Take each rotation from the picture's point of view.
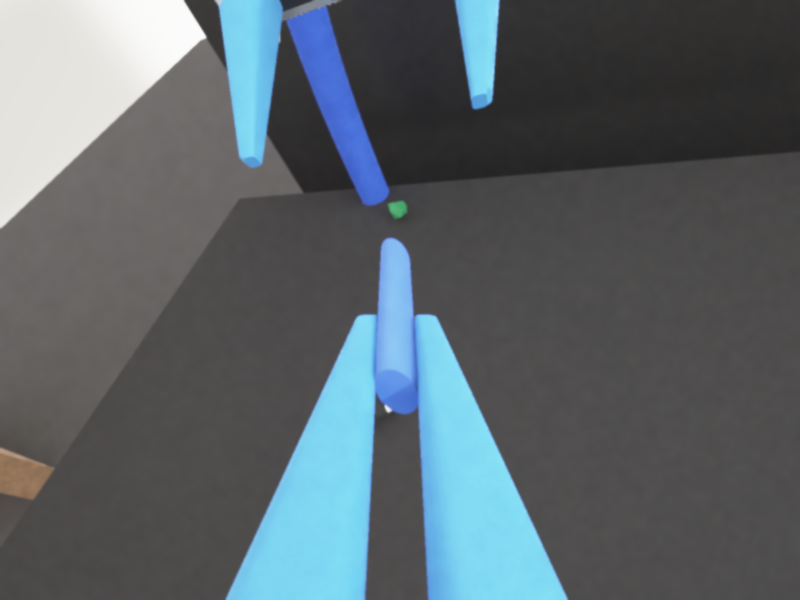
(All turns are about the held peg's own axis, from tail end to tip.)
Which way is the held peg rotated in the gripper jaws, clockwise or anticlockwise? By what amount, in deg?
21 degrees anticlockwise
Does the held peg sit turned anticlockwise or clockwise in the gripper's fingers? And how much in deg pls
21 degrees anticlockwise
